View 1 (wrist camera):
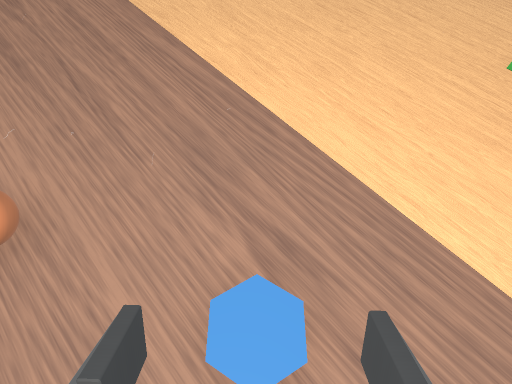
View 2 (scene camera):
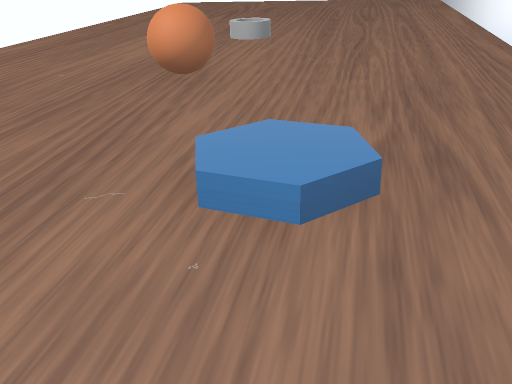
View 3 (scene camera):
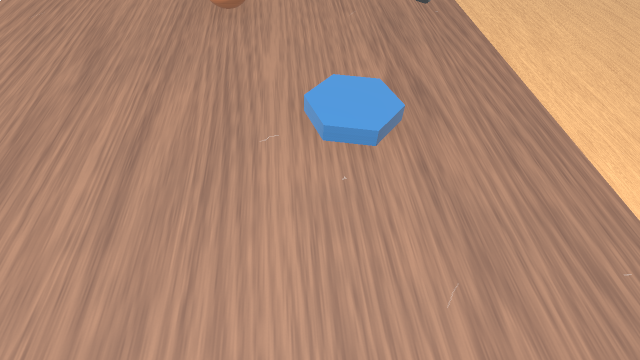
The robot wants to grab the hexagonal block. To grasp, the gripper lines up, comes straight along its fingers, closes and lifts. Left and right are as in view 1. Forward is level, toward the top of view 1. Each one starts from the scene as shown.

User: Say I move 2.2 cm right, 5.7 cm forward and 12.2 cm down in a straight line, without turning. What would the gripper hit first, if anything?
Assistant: The hexagonal block

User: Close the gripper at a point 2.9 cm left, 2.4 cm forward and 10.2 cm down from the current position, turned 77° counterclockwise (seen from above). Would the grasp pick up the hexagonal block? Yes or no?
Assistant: No

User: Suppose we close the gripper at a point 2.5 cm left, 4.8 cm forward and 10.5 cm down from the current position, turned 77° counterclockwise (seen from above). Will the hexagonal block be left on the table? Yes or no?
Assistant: Yes

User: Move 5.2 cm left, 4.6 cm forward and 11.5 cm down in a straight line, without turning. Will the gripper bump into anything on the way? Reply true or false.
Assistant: true

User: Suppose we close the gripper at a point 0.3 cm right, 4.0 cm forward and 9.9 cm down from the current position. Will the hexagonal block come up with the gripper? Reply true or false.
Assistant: true

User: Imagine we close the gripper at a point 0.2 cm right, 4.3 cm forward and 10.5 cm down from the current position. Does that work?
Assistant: Yes.

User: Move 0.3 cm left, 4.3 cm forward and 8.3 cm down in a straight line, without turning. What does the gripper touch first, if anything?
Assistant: Nothing

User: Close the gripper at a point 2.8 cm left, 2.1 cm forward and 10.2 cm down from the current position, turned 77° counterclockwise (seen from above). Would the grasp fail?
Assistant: Yes.

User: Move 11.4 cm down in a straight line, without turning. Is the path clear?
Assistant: No.

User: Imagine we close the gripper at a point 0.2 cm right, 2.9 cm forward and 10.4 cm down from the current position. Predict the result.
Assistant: It's held firmly, and lifts cleanly.

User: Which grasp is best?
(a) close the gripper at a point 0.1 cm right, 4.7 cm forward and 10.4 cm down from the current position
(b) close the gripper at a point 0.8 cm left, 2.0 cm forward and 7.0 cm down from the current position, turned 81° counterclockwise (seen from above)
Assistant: (a)
